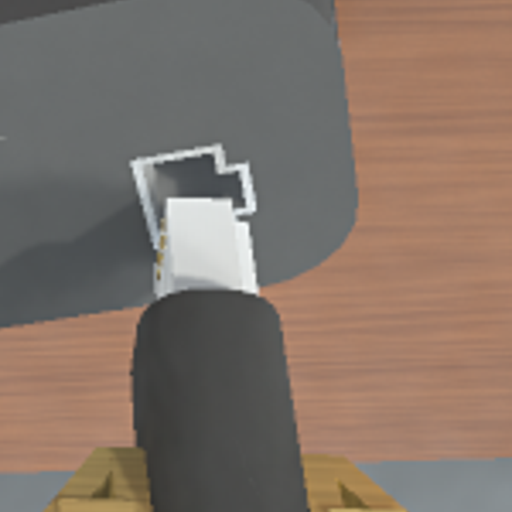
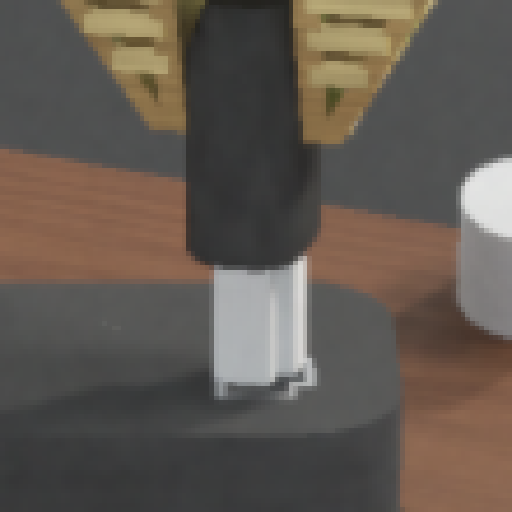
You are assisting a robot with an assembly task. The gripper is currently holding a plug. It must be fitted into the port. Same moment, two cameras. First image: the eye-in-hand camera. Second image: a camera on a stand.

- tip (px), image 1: (191, 235)
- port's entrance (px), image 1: (186, 198)
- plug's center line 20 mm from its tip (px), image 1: (207, 385)
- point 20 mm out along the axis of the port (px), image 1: (203, 349)
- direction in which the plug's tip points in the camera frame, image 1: [0.06, -0.74, 0.67]
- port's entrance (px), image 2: (255, 372)
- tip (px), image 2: (254, 365)
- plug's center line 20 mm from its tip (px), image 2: (254, 203)
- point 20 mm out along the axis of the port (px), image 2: (256, 214)
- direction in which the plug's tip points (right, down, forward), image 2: [0.00, 0.98, 0.21]
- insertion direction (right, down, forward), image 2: [-0.01, 0.97, 0.24]
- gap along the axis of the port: 2.4 mm
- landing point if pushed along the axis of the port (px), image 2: (254, 383)
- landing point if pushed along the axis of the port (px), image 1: (189, 218)
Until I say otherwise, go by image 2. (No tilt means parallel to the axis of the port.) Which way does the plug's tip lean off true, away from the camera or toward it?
Toward
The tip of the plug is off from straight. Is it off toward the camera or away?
toward
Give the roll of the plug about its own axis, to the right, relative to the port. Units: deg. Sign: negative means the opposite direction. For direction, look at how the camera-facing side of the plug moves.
-16
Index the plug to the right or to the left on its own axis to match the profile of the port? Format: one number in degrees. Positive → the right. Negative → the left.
+16
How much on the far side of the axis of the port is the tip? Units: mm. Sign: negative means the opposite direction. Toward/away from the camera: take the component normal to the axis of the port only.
-3.2
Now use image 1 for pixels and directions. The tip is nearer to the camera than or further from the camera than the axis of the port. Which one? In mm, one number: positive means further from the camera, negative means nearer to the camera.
+3.2
